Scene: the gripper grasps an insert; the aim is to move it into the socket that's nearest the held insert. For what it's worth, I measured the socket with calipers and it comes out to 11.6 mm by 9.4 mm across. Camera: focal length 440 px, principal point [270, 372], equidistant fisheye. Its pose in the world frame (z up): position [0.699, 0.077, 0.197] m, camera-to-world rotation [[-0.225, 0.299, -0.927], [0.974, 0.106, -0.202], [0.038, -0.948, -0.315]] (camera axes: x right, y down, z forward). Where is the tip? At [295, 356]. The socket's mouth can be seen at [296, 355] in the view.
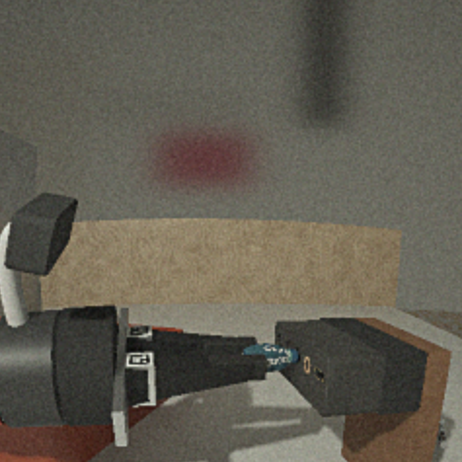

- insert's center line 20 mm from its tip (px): [266, 357]
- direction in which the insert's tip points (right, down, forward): [0.96, -0.06, 0.29]
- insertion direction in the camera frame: [0.96, -0.05, 0.28]
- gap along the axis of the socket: 1.1 mm
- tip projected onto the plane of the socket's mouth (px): [296, 356]
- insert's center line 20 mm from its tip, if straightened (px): [266, 357]
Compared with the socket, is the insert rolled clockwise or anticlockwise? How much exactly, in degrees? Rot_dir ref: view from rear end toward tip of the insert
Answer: Unclear from this view: probably between 62° clockwise and 2° clockwise. A closer look or another angle would help.
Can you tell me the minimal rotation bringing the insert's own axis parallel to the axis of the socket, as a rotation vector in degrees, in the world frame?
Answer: [0, 0, -1]
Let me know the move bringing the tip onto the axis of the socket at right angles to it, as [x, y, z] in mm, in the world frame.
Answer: [0.0, 0.0, 0.3]
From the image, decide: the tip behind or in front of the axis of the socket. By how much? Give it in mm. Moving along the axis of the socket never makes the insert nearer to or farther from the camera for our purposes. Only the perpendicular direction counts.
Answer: Unclear from this view: probably between 3.0 mm in front and 13.0 mm behind. I'd look again from closer, or from another side.
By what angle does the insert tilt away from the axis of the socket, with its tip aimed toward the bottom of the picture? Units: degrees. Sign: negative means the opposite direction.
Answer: 0
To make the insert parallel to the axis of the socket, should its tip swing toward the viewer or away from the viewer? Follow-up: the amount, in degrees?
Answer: Hard to tell from this view: somewhere between 19° toward and 14° away. I'd look again from closer, or from another side.
